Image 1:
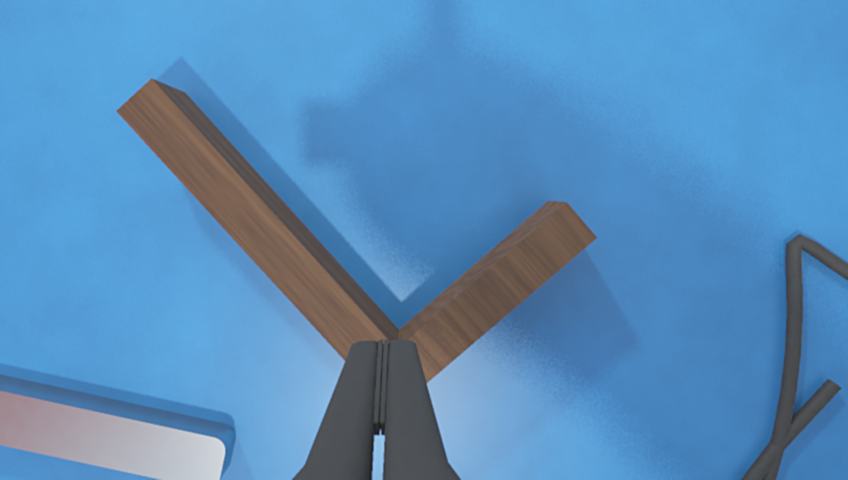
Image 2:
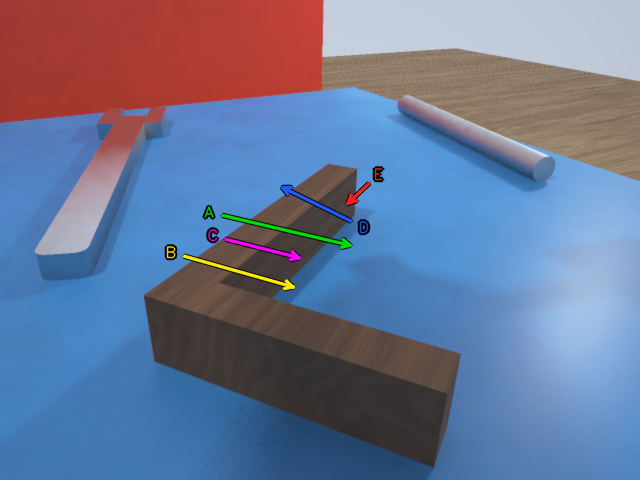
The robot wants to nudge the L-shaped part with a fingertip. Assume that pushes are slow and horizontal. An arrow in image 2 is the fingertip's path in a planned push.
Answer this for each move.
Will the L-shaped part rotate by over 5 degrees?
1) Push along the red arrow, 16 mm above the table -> No
